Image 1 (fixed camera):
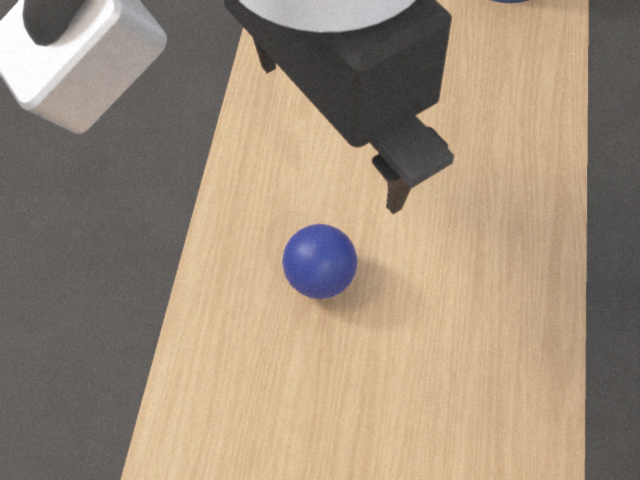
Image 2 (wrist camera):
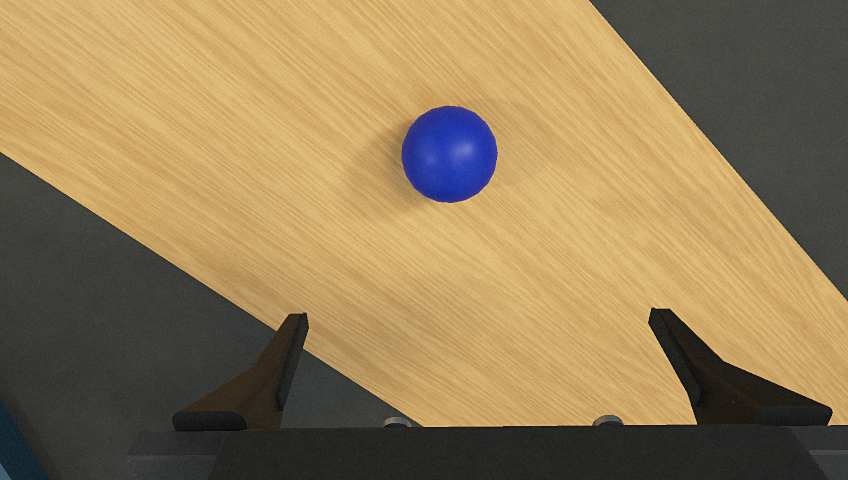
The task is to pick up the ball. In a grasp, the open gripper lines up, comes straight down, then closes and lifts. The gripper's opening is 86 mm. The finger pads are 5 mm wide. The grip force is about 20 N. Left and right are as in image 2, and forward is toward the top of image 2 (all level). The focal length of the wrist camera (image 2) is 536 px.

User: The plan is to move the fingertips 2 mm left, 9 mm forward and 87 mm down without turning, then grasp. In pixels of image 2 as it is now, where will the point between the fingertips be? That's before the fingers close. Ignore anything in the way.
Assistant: [455, 158]

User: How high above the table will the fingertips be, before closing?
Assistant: 23 mm

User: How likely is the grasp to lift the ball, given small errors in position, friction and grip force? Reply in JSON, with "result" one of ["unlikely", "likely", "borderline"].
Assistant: {"result": "borderline"}

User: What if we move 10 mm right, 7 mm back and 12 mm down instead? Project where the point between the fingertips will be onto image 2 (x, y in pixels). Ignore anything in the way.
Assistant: [508, 311]

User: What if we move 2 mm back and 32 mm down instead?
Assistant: [469, 257]

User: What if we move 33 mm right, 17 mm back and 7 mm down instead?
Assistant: [590, 351]

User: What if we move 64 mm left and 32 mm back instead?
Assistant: [246, 405]

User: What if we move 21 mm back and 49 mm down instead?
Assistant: [464, 279]

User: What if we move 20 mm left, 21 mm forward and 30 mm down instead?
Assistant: [402, 192]

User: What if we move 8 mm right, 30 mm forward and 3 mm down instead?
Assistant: [519, 204]
